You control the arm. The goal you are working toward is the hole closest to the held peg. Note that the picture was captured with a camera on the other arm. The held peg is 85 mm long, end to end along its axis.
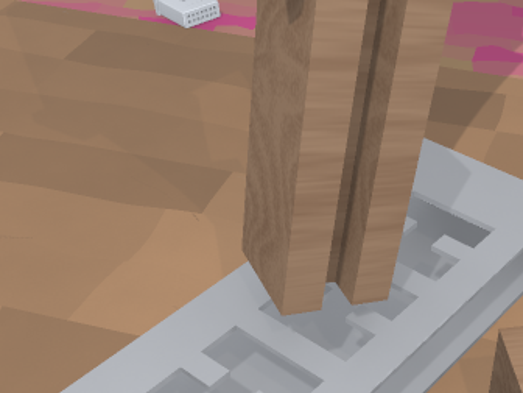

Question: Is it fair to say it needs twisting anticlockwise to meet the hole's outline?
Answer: Yes
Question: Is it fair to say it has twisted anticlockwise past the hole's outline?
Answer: No
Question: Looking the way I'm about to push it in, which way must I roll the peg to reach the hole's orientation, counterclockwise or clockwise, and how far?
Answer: Counterclockwise, 25°.
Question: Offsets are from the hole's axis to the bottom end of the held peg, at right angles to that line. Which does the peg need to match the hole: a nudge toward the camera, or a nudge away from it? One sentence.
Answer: It needs a nudge toward the camera.
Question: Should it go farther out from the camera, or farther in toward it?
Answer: Farther in toward the camera, 1.5 mm.
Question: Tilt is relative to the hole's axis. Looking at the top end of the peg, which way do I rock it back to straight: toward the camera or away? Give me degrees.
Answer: Toward the camera, 6°
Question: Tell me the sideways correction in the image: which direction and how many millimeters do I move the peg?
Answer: Right, 6.1 mm
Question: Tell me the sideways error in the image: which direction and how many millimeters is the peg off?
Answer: Left, 6.1 mm
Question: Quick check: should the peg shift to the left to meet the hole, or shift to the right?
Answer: It should shift to the right.
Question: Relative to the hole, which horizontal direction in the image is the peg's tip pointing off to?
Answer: Left
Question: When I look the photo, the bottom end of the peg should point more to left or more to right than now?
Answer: right
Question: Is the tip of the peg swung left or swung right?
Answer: It's swung left.
